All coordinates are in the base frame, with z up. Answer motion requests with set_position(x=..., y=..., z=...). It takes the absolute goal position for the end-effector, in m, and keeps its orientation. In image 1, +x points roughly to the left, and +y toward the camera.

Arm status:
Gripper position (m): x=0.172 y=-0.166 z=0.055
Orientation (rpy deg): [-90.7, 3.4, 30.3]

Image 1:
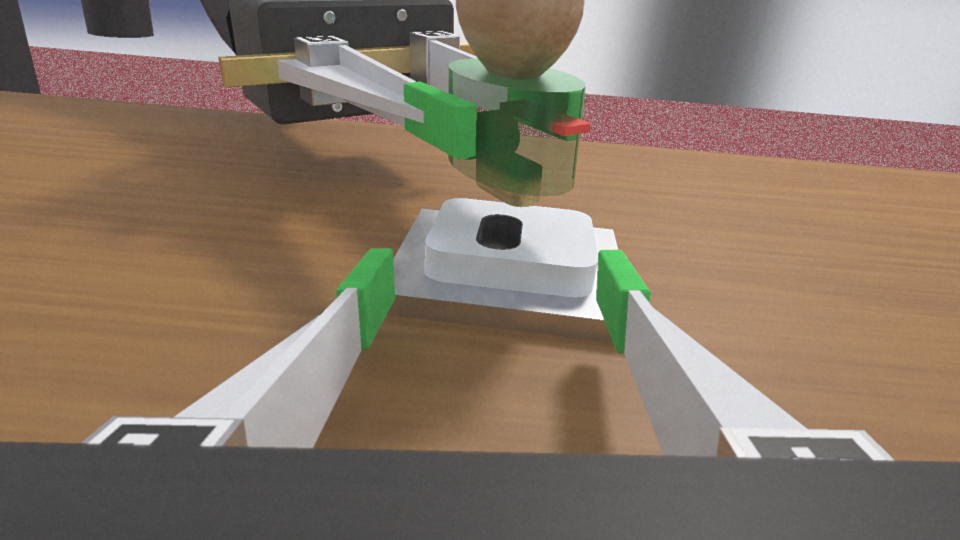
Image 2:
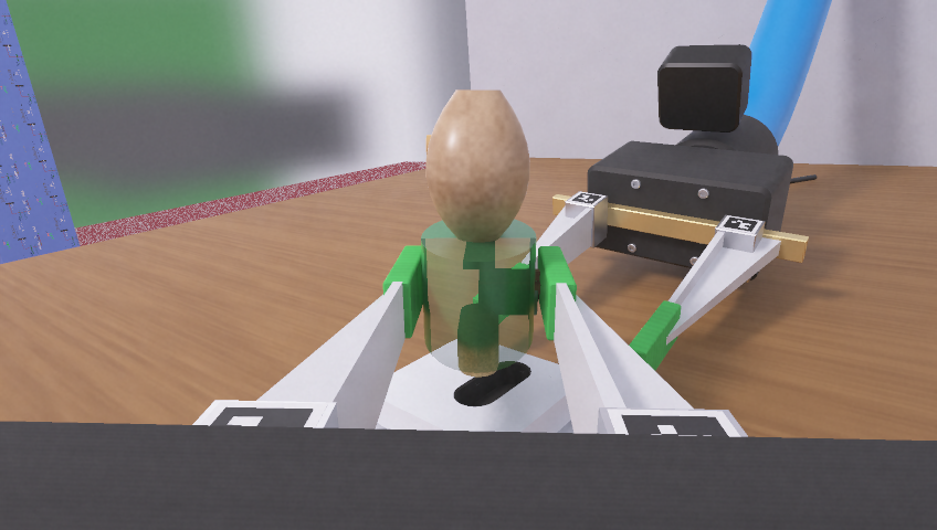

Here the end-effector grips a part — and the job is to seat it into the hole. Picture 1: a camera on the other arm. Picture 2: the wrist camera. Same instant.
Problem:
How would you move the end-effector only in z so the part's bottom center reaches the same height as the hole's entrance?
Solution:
set_position(x=0.172, y=-0.166, z=0.043)

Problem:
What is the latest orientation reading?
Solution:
[-90.7, 3.4, 30.3]
